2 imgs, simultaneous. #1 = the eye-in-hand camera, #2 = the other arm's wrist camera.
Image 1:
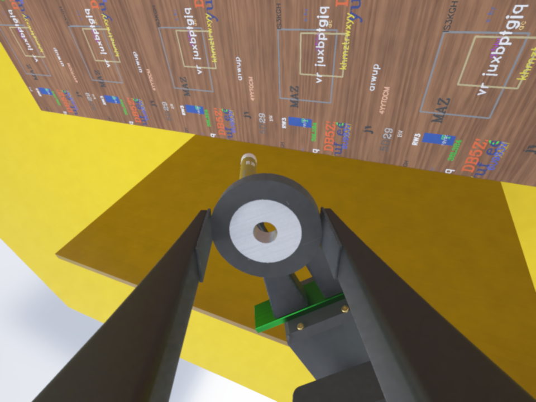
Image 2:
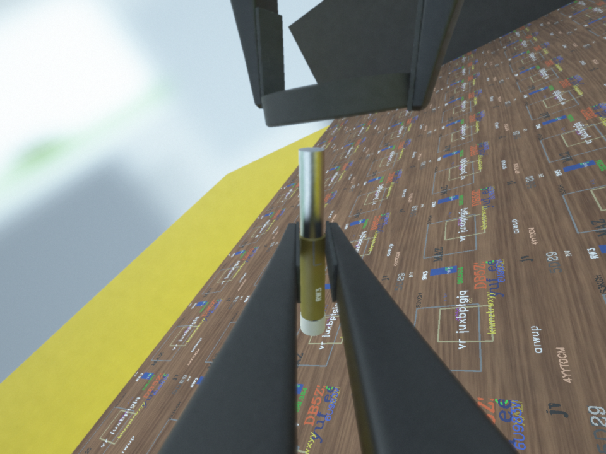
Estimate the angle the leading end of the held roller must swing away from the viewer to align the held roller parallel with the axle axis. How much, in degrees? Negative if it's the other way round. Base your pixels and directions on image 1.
-1
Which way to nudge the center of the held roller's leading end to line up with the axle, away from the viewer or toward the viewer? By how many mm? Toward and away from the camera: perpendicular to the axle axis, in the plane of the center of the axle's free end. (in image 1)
0.2 mm toward
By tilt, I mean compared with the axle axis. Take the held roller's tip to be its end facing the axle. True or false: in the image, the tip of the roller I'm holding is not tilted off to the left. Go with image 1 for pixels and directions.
True
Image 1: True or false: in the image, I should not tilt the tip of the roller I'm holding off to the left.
False
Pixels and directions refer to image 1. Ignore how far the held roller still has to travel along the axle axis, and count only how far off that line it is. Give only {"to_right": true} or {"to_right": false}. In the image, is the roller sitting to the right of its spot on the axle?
{"to_right": true}
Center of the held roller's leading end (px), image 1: (267, 222)
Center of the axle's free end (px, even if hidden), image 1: (246, 210)
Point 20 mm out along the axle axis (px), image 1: (245, 233)
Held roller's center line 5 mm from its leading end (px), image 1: (266, 227)
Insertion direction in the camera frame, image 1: [-0.05, -0.43, 0.90]
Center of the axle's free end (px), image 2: (311, 149)
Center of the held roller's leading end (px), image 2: (337, 117)
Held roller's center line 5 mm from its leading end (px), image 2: (335, 100)
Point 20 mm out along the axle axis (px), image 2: (311, 87)
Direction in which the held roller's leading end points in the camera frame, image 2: [0.14, 0.94, 0.32]
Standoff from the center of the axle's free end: 11.0 mm
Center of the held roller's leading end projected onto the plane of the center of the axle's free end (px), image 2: (336, 151)
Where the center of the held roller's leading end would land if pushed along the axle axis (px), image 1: (266, 210)
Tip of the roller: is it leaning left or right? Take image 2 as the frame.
Right.
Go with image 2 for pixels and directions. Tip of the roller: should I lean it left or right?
Left.
